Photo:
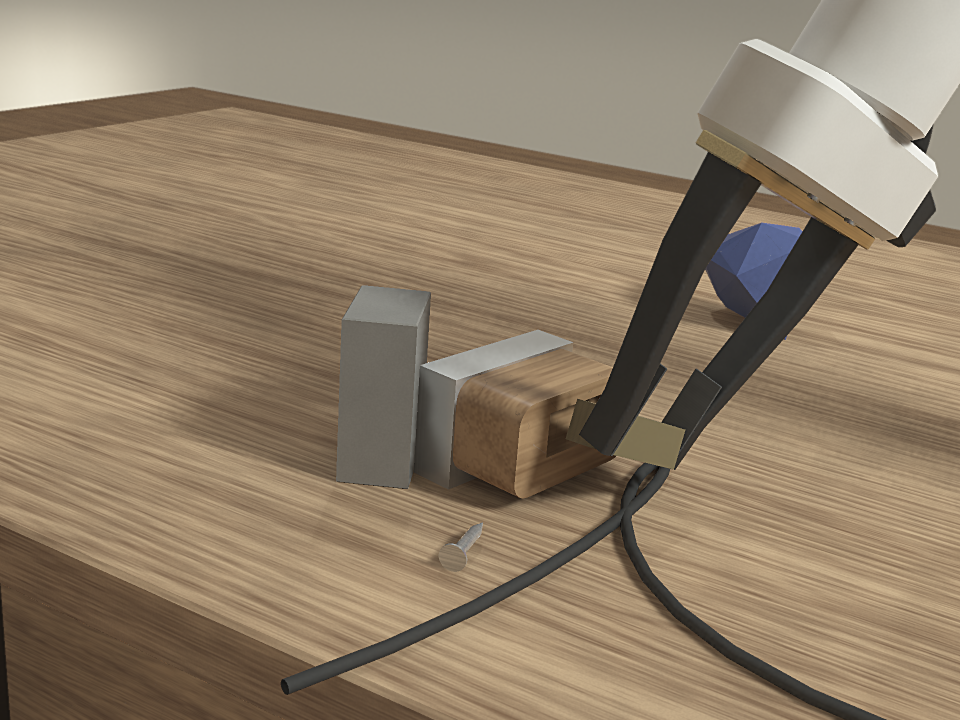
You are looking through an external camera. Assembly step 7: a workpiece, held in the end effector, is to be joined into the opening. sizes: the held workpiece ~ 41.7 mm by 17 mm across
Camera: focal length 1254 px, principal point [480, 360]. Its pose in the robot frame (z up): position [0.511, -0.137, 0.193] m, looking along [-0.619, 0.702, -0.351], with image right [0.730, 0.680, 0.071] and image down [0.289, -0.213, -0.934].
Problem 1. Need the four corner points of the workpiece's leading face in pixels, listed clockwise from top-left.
[577, 398], [641, 416], [629, 454], [565, 439]

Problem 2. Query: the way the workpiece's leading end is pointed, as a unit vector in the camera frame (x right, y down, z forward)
[-0.65, -0.19, 0.73]

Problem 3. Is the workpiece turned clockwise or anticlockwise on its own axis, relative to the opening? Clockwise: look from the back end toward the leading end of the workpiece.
clockwise

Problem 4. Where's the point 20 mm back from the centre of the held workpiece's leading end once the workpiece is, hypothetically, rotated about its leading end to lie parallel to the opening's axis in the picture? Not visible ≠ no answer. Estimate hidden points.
[643, 443]

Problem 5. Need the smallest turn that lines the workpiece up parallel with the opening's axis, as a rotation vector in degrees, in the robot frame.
[0, 7, 6]

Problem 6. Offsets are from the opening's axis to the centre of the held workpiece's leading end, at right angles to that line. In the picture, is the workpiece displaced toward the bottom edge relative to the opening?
No

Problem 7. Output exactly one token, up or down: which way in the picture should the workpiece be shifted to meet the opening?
down

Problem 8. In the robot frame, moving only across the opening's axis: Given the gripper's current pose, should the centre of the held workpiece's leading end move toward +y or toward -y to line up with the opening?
-y

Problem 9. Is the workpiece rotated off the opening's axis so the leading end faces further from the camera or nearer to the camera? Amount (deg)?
further, 9°

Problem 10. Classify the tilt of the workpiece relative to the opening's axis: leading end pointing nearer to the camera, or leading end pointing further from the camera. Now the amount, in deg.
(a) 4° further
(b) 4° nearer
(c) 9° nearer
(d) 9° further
d

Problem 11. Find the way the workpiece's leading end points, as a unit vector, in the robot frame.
[-0.99, 0.11, -0.12]

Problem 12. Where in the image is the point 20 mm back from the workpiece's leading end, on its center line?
[640, 439]

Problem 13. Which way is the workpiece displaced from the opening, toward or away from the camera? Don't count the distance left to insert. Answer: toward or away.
away

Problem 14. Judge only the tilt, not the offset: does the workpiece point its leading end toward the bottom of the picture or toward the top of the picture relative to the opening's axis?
down

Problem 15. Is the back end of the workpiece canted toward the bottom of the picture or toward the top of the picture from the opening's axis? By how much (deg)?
up, 3°

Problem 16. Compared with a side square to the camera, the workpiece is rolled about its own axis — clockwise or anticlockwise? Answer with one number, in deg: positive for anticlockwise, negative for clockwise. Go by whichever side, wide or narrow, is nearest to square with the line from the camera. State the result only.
2

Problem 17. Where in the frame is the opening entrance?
[582, 422]

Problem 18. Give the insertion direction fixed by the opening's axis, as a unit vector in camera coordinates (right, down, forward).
[-0.73, -0.29, 0.62]

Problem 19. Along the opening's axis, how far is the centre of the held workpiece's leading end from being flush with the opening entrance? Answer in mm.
7.3 mm

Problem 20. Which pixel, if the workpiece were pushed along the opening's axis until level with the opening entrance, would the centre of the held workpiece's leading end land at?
[590, 421]

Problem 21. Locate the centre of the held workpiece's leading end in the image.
[604, 427]

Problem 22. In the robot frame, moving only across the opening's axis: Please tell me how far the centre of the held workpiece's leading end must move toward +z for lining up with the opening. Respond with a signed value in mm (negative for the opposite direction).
1.2

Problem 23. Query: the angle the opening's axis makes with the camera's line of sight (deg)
57°
